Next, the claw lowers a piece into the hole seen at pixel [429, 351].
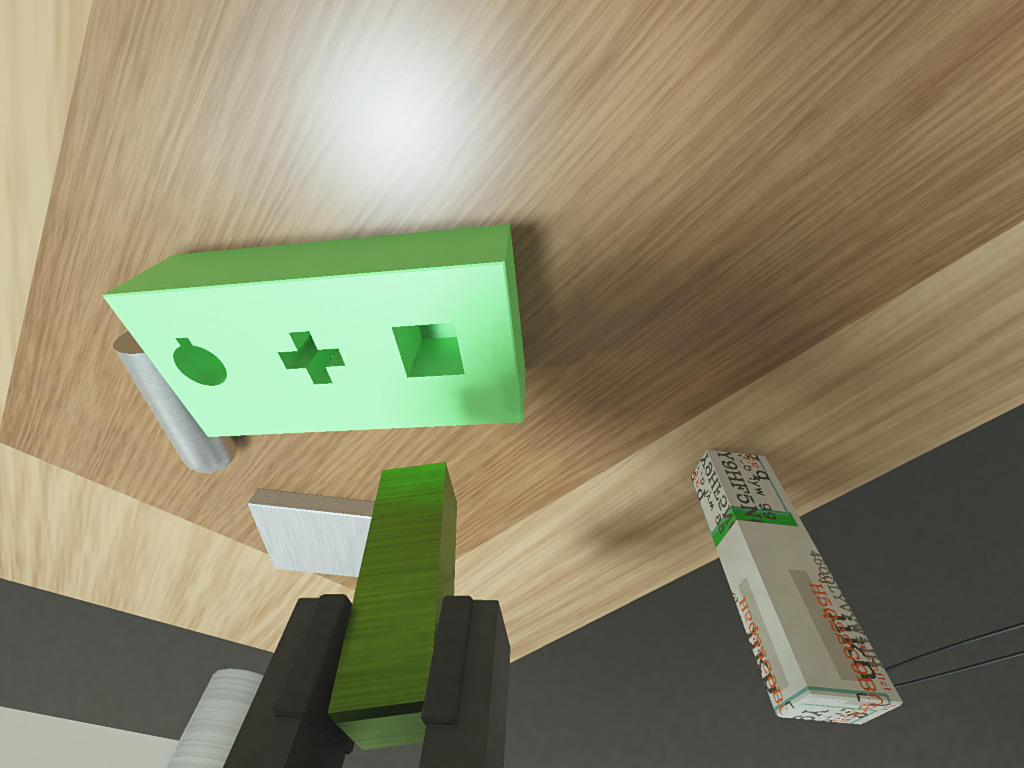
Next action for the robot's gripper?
Tilt the piece's tail end 6° left and 4° away from the camera, pivoting on its leading end. Shift the piece 8.8 mm left and 18.6 mm toward the camera. Then guide it straight in.
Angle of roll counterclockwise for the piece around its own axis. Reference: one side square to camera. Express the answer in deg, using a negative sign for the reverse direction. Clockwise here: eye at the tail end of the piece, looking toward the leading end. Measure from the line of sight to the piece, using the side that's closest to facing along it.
17
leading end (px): (421, 483)
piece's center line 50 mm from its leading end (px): (396, 695)
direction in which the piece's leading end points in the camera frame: [-0.08, -0.59, 0.81]
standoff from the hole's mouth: 34.9 mm
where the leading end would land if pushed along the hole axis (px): (443, 401)
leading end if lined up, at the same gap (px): (401, 430)
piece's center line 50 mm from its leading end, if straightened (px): (365, 699)
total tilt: 7°
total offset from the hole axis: 20.6 mm
